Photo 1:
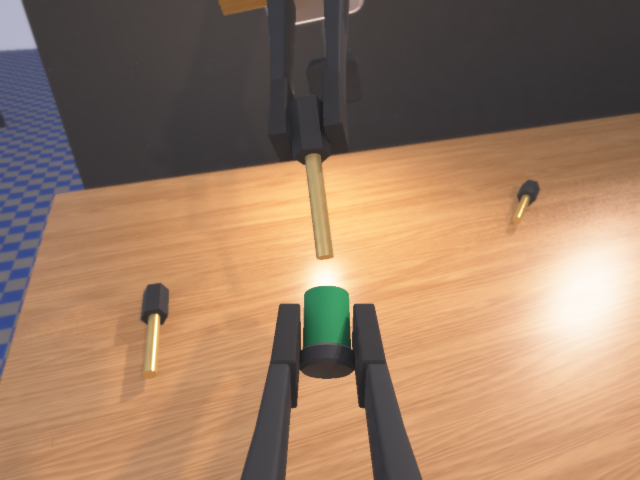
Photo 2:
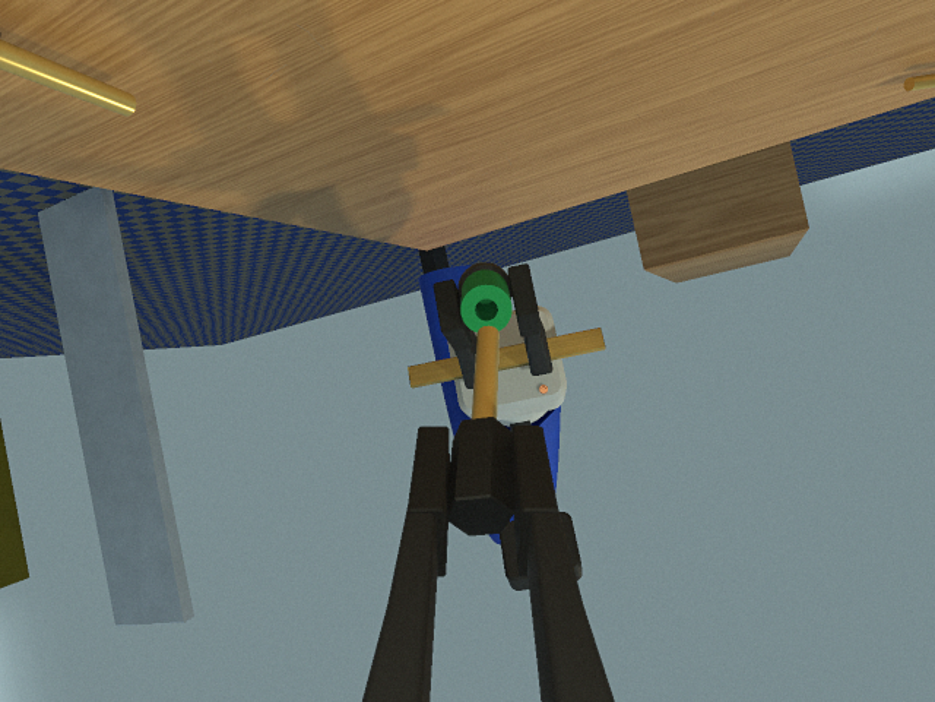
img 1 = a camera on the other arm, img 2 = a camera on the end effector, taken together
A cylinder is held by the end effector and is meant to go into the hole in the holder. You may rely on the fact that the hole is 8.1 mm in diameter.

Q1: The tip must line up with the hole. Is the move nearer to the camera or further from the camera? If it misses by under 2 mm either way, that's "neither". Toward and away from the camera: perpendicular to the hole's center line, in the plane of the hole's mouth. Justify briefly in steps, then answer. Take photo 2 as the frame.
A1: Photo 2: tip at (488, 334), hole at (486, 309)
Photo 1: tip at (325, 257), hole at (326, 295)
Let g be the gap along the axis, d the offset away from photo 2's camera, and s the offset to the right in photo 2
s ≈ -0.1 mm
In photo 2 it looks 8.2 mm out along the axis: 0.29 g + 0.96 d = 8.2
In photo 1 it looks 15.8 mm out along the axis: 0.9 g + 0.44 d + 0.05 s = 15.8
Solving: g = 15.7 mm, d = 3.8 mm
Answer: nearer
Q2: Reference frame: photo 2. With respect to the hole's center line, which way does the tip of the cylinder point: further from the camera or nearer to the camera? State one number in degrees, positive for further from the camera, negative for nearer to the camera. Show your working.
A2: Tip at (488, 334)
50 mm back along its center line: (482, 446)
If it were straight, that would be at (493, 397)
The difference has a component of 53.0 px further from the camera
At about 3.41 px/mm, that's 53.0 / 3.41 = 15.5 mm
Its rear end leans asin(15.5 / 50) = 18° that way, so its tip points nearer to the camera
Answer: -18
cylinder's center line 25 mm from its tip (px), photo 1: (318, 201)
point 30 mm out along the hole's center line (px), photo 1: (326, 234)
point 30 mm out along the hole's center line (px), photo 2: (488, 337)
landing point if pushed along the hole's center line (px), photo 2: (487, 320)
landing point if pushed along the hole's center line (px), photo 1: (325, 291)
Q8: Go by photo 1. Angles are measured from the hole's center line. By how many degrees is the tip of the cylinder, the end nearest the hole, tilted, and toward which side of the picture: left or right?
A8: 7° to the right
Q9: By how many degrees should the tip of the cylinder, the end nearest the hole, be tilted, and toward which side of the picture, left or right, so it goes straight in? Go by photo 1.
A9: 7° to the left
